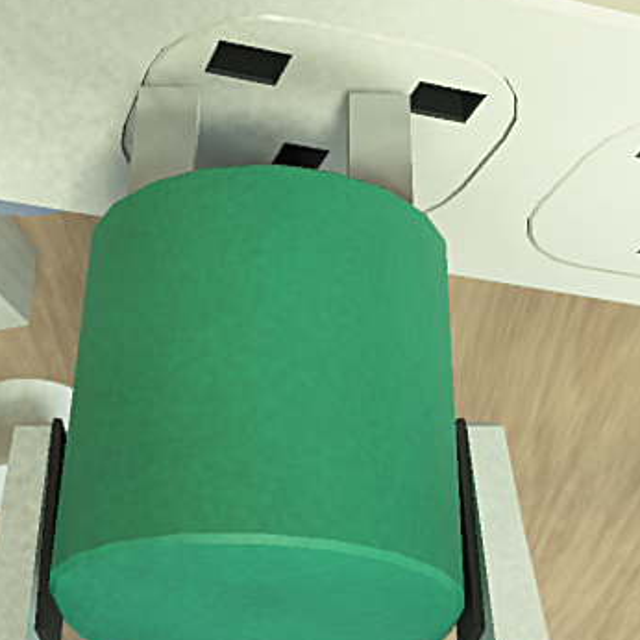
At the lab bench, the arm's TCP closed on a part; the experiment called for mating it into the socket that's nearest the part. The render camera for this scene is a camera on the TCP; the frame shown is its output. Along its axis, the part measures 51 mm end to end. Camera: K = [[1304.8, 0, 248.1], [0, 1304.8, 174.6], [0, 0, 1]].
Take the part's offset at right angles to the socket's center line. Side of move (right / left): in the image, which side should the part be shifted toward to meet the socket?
Right
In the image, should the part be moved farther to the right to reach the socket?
Yes
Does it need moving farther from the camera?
No.
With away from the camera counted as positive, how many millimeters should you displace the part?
-1.9 mm
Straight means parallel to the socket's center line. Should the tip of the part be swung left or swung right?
It should be swung left.
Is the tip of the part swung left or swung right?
It's swung right.
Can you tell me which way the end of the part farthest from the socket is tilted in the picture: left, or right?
Left
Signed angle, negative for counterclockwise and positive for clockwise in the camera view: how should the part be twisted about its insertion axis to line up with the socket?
18.0°
